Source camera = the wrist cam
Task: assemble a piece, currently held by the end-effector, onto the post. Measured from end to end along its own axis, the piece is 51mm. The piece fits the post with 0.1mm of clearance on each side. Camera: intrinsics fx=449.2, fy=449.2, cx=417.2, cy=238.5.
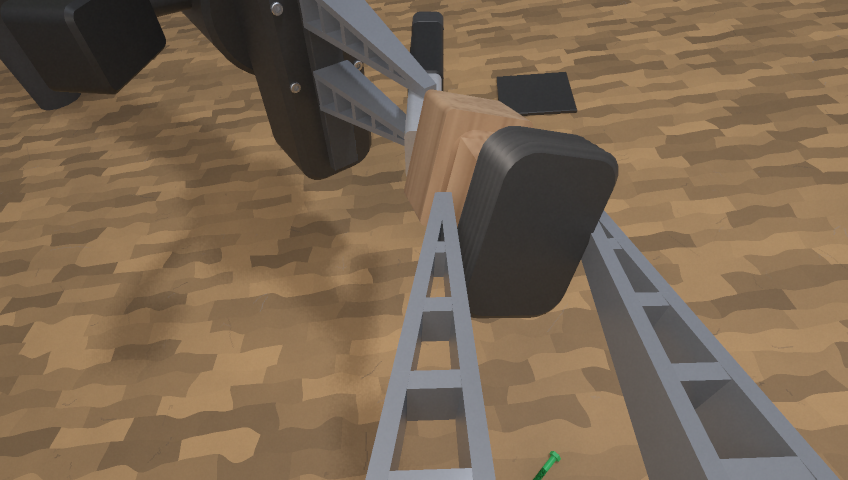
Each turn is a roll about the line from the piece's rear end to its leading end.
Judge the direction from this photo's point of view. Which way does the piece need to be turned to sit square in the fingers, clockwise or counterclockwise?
counterclockwise
